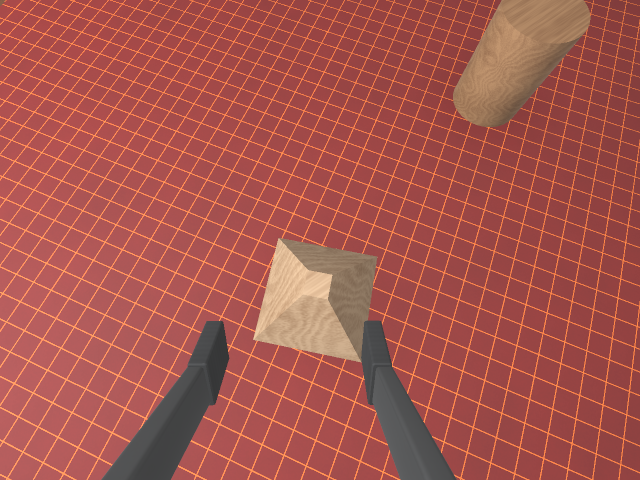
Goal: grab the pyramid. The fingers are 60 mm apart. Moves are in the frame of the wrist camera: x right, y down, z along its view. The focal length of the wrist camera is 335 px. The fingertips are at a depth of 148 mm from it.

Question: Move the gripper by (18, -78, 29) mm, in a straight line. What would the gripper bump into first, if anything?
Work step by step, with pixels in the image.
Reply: Path of the gripper's tip: (294, 340) to (333, 175)
Height above the table: 25 mm to 21 mm
Nothing is in the way.
Answer: Nothing
